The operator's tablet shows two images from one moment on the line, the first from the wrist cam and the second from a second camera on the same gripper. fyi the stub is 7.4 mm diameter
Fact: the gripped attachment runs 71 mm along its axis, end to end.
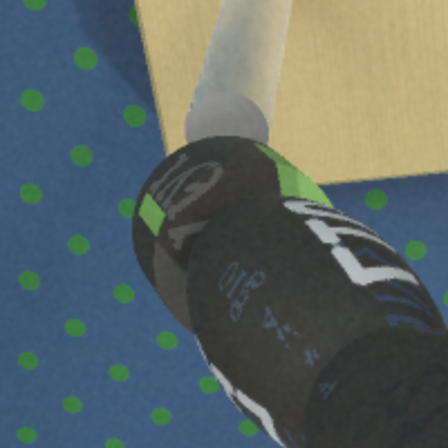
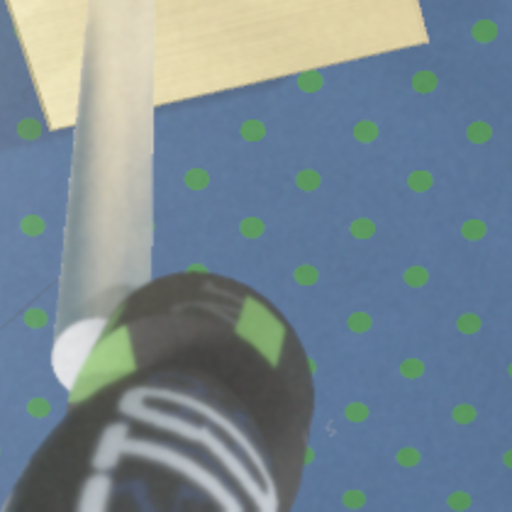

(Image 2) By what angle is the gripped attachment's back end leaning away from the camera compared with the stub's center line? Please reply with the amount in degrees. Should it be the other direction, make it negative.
-19
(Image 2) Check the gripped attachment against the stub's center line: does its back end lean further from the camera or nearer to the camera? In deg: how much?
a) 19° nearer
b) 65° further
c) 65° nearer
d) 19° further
a
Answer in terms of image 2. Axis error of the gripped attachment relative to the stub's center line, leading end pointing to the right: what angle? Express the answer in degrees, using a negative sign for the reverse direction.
10
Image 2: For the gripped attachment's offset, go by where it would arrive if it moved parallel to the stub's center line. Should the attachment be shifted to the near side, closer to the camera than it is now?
No
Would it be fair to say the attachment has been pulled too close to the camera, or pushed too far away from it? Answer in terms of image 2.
pulled
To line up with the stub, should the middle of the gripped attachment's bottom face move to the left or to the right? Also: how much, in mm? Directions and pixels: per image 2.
7.5 mm left
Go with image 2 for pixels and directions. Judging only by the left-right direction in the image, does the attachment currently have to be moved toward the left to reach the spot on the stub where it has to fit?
Yes
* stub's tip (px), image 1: [226, 132]
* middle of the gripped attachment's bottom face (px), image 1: [222, 226]
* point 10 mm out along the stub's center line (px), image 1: [215, 177]
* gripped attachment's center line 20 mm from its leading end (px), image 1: [290, 300]
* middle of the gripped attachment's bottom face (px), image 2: [202, 385]
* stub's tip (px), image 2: [101, 360]
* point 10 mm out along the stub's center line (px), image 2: [95, 466]
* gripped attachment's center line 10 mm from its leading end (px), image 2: [179, 447]
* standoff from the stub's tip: 3.0 mm
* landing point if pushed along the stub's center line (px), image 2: [201, 354]
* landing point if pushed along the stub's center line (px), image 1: [225, 212]
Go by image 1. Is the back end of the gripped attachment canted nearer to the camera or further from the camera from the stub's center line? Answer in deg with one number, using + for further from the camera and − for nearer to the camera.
-13
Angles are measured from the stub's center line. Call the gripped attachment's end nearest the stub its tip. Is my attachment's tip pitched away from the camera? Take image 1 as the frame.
Yes.
